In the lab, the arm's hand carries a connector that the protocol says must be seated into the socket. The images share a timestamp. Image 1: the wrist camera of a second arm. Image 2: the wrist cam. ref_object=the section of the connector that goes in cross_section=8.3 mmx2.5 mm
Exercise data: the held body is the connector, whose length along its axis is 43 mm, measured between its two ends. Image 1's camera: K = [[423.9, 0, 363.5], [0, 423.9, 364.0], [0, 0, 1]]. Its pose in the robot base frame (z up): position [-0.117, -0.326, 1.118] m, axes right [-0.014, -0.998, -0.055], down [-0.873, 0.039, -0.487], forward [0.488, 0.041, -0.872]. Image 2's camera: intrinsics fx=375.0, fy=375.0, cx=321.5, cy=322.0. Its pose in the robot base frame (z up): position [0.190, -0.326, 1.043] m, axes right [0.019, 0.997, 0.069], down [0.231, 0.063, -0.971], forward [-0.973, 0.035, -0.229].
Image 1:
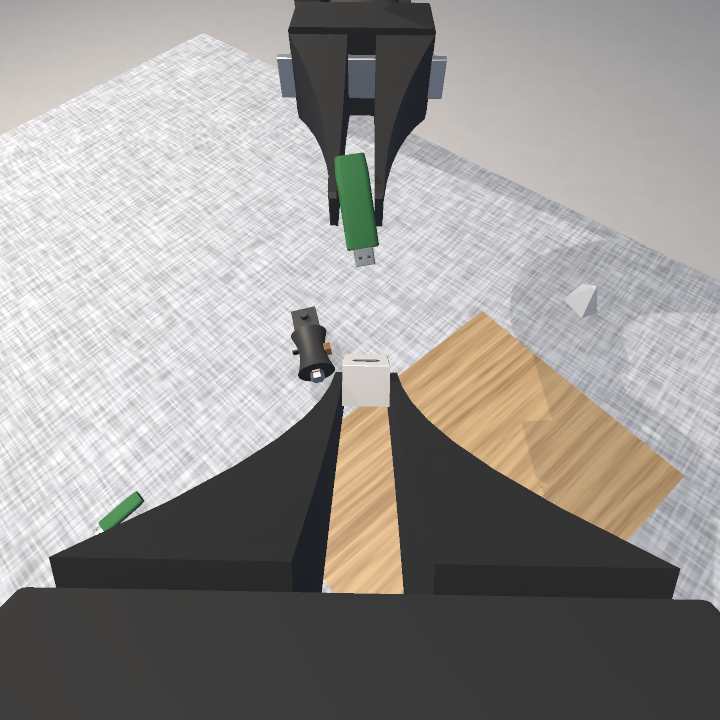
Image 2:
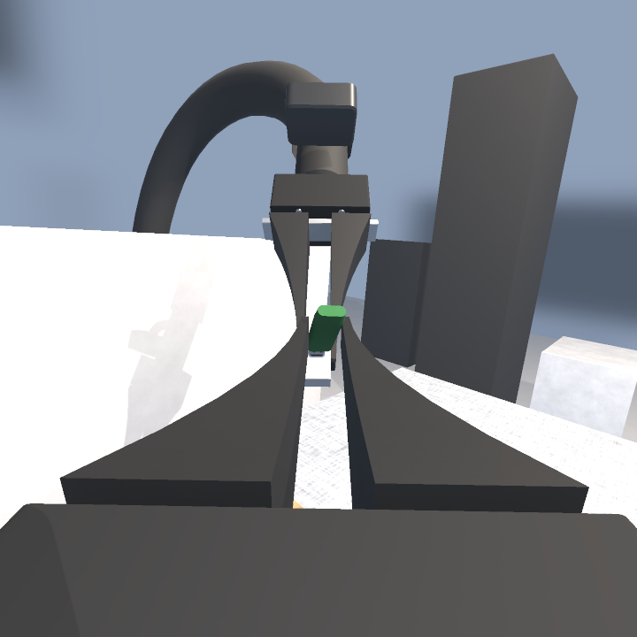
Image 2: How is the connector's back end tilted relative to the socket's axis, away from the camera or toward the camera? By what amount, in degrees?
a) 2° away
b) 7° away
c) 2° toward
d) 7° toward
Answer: a
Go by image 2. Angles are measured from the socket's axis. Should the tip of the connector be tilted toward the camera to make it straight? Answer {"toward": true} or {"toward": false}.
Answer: {"toward": false}
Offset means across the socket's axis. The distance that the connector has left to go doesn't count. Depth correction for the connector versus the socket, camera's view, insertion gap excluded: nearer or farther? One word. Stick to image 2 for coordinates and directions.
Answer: farther
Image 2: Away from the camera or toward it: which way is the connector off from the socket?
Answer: toward
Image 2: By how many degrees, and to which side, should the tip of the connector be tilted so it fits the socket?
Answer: 10° to the right
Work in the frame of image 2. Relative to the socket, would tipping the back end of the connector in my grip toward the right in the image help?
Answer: No
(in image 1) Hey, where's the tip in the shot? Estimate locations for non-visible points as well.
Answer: (365, 265)
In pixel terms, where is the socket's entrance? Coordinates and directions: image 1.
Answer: (366, 360)
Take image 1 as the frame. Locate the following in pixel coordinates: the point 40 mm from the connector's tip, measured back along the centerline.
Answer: (350, 163)
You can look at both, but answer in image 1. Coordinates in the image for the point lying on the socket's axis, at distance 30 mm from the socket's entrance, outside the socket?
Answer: (367, 284)
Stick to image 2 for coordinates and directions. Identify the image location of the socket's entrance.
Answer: (316, 353)
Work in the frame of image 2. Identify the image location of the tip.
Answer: (316, 352)
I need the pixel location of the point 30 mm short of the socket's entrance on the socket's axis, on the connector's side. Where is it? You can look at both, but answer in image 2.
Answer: (315, 333)
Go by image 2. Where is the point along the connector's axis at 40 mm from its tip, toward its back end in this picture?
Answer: (330, 313)
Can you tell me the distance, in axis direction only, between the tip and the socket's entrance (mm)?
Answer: 38 mm
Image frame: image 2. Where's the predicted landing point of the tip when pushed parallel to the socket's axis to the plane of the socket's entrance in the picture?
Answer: (317, 375)
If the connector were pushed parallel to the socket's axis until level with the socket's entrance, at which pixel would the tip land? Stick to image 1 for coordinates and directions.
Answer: (364, 354)
